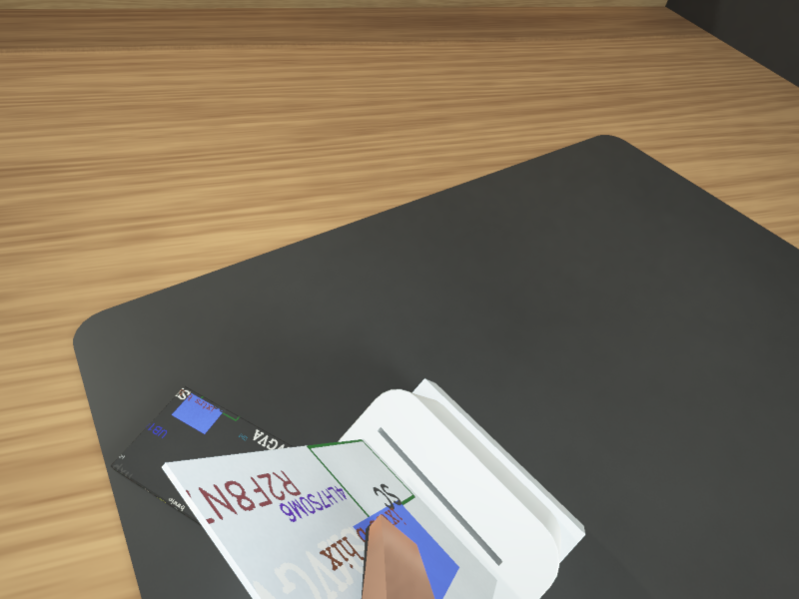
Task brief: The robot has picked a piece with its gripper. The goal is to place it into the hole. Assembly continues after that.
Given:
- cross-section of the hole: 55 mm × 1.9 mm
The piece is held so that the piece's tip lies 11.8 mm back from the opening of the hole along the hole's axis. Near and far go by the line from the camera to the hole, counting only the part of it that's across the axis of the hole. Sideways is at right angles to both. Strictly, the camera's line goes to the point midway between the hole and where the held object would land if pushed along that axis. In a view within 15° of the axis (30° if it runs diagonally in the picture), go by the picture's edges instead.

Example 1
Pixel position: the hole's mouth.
(435, 490)
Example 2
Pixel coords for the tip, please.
(425, 505)
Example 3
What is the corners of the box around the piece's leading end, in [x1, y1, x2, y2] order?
[365, 441, 493, 578]
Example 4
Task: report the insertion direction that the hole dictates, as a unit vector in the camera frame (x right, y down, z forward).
[0.34, 0.28, 0.90]
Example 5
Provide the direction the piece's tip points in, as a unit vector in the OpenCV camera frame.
[0.29, 0.25, 0.93]
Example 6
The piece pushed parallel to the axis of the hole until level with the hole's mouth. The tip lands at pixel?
(435, 500)
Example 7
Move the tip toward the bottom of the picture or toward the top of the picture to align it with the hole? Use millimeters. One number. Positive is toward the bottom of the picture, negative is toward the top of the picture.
-2.7
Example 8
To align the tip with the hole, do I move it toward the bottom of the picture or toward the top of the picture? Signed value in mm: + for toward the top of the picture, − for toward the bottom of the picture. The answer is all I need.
2.7
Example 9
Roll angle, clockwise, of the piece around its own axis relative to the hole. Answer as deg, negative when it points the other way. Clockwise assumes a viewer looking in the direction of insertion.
-1.1
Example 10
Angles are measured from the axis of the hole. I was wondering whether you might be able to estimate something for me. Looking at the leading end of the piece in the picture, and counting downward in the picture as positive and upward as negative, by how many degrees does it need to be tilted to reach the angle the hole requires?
+3.4°
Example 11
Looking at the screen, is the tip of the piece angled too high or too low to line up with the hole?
Too high
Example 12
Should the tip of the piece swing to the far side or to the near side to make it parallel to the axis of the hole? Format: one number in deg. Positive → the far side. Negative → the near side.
-1.8
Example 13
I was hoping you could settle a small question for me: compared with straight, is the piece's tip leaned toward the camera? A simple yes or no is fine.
No
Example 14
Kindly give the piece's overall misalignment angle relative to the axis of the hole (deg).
3.8
